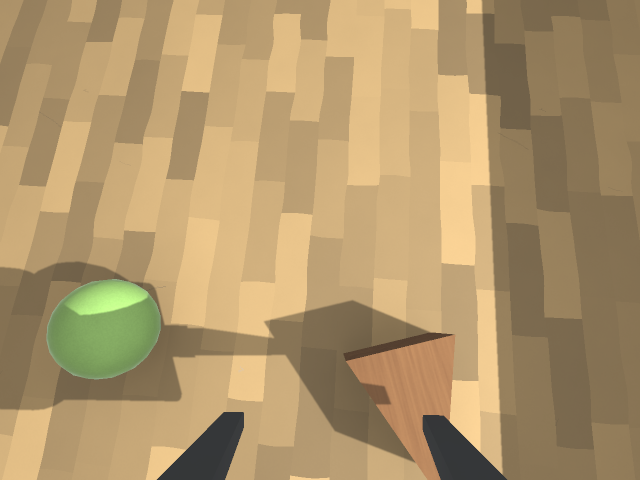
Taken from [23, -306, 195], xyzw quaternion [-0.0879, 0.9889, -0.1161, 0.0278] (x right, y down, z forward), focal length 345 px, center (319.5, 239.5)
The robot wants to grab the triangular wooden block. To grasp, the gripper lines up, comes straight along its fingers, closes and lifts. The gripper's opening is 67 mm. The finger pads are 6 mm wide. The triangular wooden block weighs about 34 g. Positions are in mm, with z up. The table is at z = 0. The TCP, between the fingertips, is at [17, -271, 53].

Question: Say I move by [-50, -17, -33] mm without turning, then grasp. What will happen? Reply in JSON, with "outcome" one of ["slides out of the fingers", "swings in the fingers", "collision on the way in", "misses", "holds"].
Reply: {"outcome": "collision on the way in"}

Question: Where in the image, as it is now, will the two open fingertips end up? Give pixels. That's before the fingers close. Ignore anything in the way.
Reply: [371, 382] and [516, 384]
